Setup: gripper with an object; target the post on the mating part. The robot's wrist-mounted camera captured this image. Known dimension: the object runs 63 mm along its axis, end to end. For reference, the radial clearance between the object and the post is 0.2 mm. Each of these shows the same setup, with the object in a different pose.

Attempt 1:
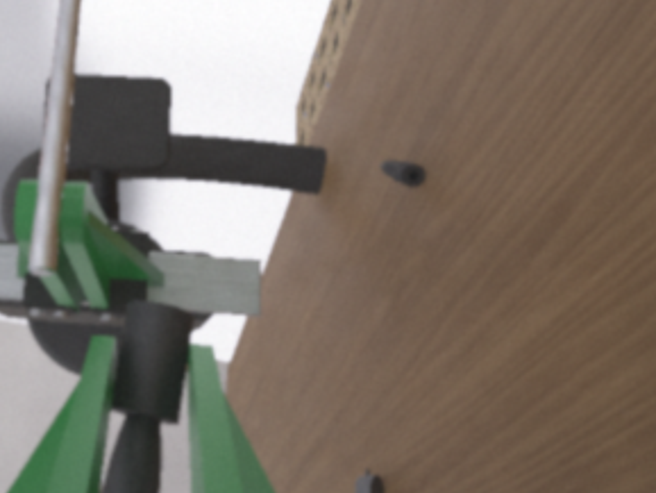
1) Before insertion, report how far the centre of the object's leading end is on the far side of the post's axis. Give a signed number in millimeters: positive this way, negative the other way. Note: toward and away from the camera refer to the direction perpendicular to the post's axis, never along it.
14.3
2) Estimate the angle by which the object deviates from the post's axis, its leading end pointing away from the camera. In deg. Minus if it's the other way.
-1
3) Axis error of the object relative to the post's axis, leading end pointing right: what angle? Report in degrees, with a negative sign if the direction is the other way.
7
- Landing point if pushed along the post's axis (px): (161, 300)

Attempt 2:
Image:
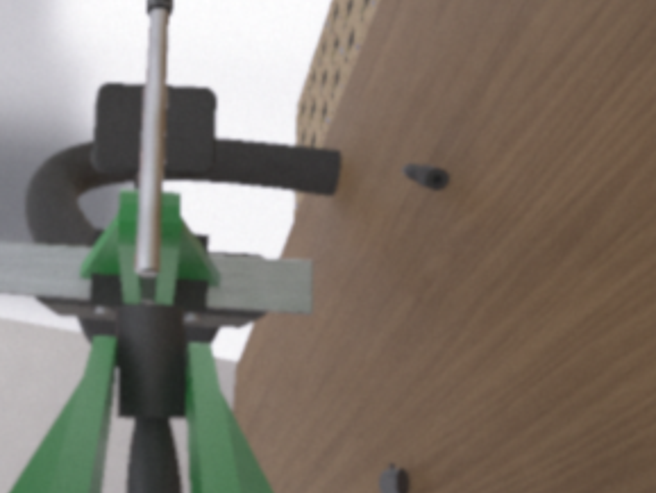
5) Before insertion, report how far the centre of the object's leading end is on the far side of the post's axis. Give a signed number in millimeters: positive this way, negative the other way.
-1.1
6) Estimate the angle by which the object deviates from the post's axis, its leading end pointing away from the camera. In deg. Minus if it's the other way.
-3
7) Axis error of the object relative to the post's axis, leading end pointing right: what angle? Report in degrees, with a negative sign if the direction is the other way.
-4
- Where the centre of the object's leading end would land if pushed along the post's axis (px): (151, 272)

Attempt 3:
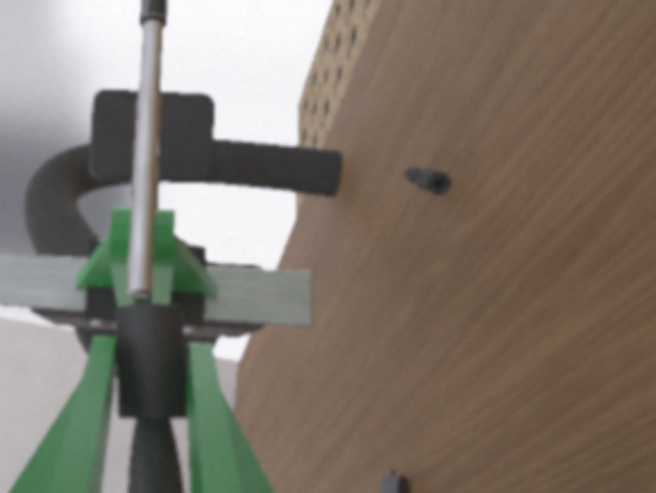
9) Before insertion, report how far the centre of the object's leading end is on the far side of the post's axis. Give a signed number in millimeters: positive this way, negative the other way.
1.0
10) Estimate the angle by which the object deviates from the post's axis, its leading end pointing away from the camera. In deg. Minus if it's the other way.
-4
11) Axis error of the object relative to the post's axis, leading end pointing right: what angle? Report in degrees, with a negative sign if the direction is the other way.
-5
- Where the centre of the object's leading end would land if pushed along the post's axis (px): (149, 297)

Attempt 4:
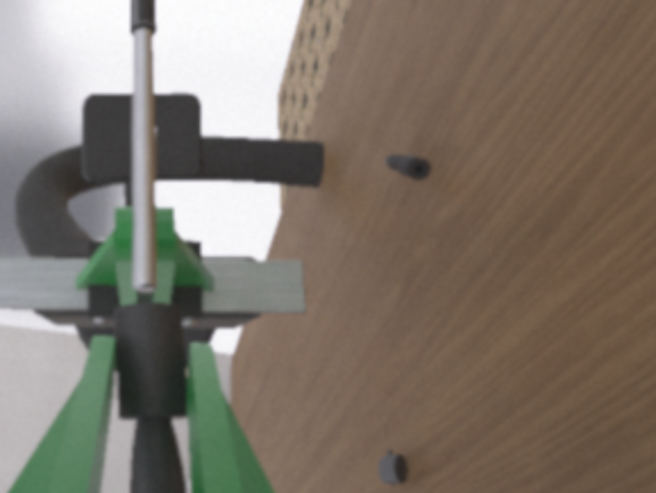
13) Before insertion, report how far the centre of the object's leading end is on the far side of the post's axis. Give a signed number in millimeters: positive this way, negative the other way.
-7.1
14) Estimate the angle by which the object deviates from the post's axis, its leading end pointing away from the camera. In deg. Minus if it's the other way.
-1
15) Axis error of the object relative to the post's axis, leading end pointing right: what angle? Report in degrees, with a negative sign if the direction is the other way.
-3
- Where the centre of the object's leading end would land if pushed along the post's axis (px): (147, 281)
